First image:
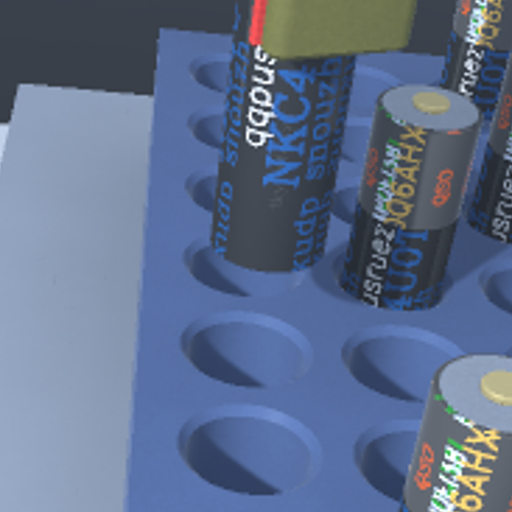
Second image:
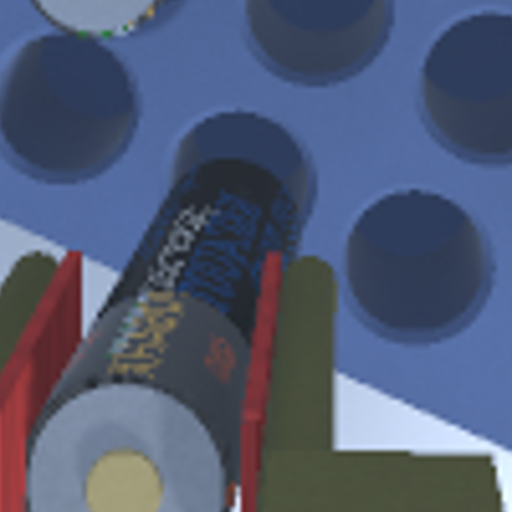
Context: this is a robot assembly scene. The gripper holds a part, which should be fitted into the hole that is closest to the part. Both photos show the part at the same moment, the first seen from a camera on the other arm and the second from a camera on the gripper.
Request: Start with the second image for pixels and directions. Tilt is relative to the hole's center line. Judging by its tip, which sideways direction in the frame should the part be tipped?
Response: Left
